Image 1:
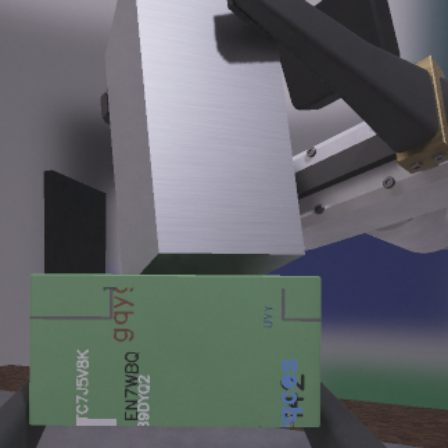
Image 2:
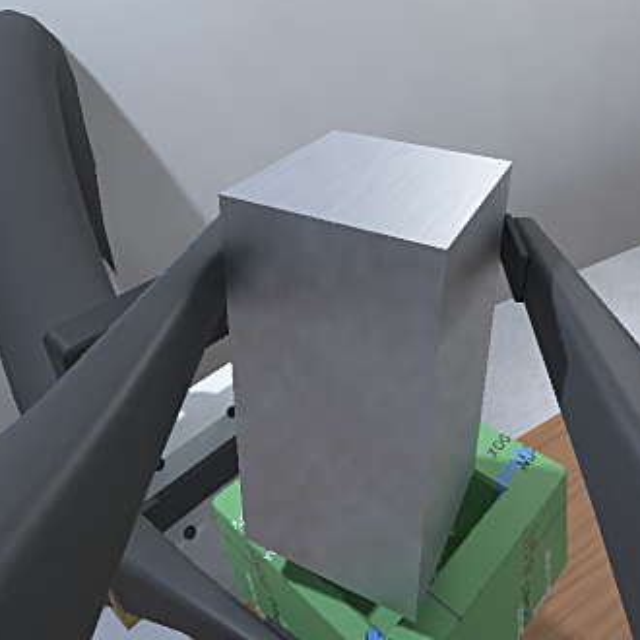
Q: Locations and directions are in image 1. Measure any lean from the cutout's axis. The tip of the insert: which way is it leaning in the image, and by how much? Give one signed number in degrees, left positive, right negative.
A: -6°
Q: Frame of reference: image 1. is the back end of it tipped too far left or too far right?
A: left
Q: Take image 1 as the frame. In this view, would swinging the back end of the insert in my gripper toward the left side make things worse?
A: Yes
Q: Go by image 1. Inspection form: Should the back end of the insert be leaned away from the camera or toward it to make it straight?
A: The back end should be leaned 6° toward the camera.
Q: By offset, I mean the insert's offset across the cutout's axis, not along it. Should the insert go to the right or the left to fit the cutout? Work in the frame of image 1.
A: It should go to the left.
